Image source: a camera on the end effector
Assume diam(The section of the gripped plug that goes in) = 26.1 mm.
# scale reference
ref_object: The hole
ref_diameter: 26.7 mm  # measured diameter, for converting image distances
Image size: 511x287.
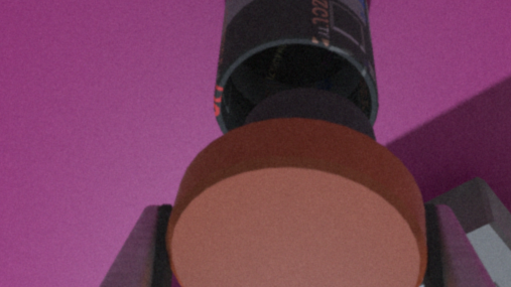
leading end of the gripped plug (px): (308, 145)
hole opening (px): (296, 109)
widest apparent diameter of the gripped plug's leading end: 136 px
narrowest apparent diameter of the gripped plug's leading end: 108 px
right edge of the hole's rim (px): (371, 108)
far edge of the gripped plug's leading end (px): (308, 197)
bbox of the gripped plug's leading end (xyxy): [241, 88, 376, 197]
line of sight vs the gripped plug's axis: 37°
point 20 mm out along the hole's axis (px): (296, 185)
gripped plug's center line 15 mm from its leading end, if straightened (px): (309, 209)
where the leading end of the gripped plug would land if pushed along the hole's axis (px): (307, 102)
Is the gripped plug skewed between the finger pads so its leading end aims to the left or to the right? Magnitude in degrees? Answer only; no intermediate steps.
5° right
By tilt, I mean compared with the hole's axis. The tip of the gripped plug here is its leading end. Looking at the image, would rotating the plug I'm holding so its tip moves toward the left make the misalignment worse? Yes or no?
No
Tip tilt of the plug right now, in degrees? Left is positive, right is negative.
-5°
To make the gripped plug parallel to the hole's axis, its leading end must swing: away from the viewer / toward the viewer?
toward
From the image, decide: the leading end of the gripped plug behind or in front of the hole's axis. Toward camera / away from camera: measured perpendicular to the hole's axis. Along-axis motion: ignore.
in front
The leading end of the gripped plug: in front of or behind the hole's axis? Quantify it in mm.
1.4 mm in front
